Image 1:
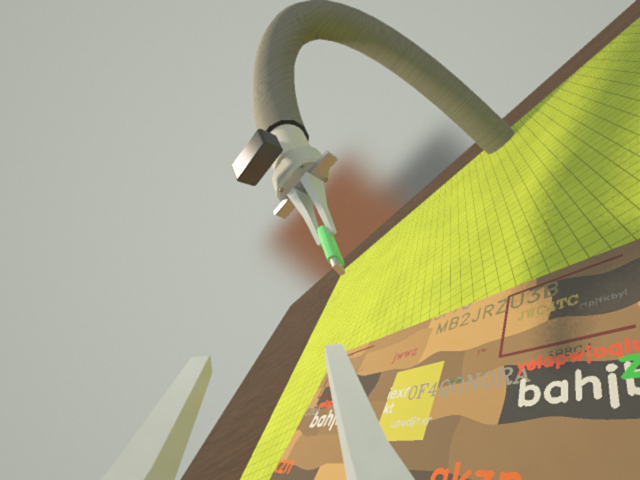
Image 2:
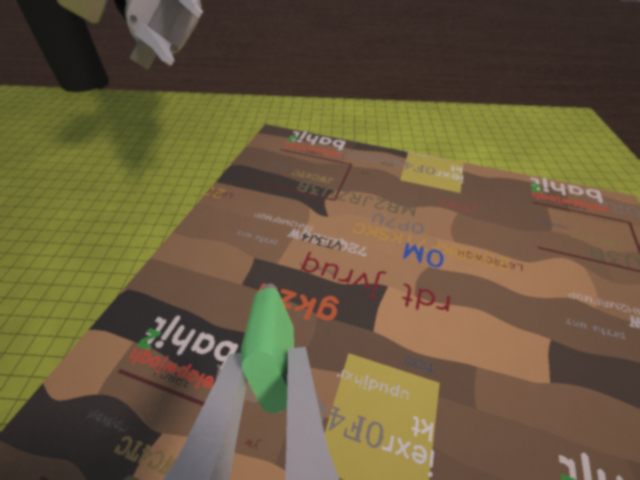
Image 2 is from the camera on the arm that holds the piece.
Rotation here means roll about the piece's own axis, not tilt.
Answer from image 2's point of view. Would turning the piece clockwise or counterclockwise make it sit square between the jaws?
clockwise
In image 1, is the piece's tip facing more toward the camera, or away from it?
toward
